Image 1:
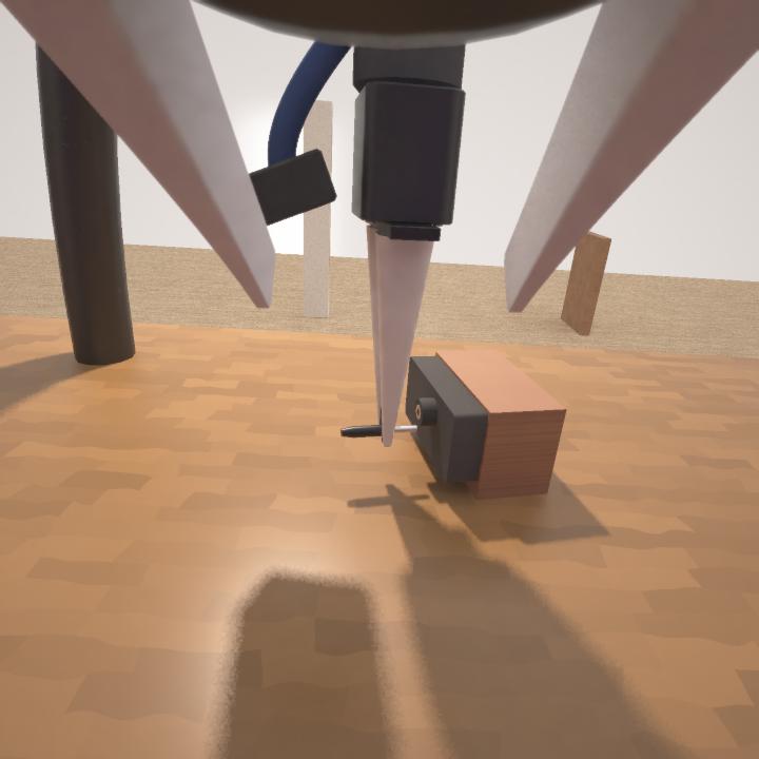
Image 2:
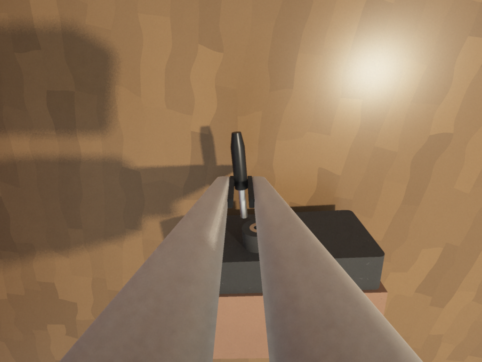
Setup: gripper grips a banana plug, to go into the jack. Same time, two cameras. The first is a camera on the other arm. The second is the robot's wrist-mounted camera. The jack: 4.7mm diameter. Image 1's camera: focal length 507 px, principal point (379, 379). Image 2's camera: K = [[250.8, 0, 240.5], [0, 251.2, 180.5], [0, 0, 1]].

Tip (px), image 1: (417, 428)
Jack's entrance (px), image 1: (418, 412)
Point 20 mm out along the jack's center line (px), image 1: (387, 413)
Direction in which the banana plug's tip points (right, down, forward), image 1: [0.97, -0.03, 0.23]
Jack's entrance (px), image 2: (258, 227)
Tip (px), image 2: (244, 217)
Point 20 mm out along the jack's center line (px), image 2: (256, 192)
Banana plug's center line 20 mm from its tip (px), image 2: (241, 184)
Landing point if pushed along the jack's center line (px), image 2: (244, 220)
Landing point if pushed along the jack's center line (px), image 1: (420, 428)
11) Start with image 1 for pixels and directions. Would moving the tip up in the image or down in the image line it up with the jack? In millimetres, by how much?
10.0 mm up
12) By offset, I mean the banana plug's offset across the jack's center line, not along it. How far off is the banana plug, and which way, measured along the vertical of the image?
10.0 mm toward the bottom
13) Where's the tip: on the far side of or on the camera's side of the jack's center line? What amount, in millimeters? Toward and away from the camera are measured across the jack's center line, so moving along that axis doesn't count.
3.0 mm to the camera's side
